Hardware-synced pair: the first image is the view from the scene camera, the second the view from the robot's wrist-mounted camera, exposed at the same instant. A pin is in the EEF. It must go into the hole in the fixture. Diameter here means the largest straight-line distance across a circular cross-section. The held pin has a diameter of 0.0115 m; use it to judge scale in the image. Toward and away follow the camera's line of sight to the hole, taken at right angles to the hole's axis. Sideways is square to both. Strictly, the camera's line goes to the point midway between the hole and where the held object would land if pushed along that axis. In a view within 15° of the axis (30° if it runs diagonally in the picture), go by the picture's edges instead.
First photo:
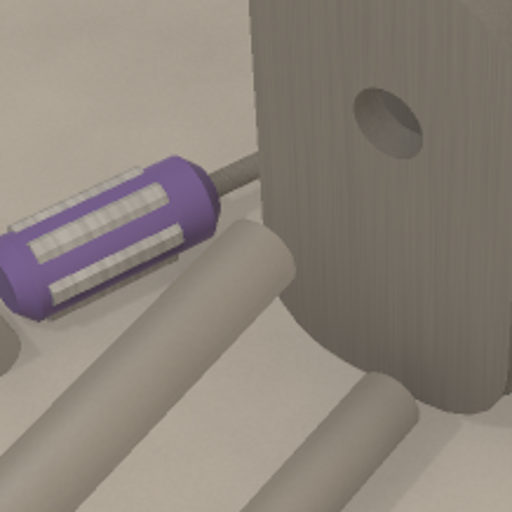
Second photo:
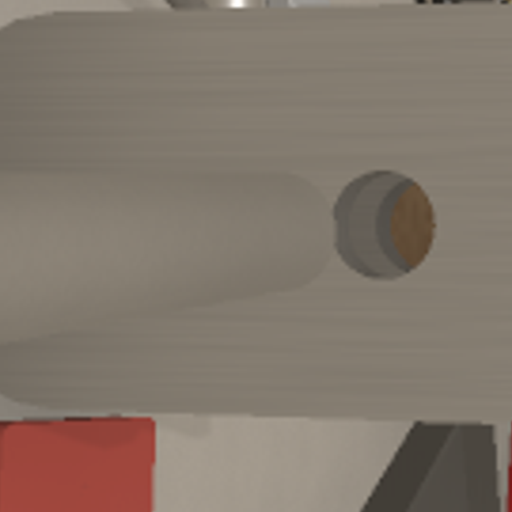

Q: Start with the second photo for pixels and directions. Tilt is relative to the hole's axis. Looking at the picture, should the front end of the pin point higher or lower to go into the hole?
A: lower
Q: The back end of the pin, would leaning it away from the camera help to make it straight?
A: No
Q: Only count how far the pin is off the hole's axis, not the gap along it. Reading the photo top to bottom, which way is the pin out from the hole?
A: Toward the bottom
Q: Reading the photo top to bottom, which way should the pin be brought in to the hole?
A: Toward the top
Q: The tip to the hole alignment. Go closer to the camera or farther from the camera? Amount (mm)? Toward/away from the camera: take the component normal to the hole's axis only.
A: closer, 0.9 mm
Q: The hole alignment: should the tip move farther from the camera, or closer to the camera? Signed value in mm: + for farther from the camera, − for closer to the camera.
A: -0.9
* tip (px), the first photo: [261, 252]
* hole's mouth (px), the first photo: [388, 124]
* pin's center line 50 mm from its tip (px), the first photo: [27, 494]
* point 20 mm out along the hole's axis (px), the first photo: [305, 199]
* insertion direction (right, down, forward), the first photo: [0.60, -0.56, 0.57]
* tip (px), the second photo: [279, 231]
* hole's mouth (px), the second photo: [382, 225]
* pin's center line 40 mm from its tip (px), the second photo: [76, 250]
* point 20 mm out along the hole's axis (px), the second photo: [326, 224]
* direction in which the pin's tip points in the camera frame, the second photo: [0.25, -0.04, 0.97]
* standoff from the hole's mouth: 31.3 mm
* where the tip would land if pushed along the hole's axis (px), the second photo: [374, 232]
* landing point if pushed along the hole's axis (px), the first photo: [392, 130]
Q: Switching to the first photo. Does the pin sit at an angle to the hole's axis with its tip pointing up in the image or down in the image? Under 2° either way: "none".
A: up
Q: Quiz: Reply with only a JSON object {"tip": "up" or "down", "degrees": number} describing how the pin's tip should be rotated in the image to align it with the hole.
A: {"tip": "down", "degrees": 3}
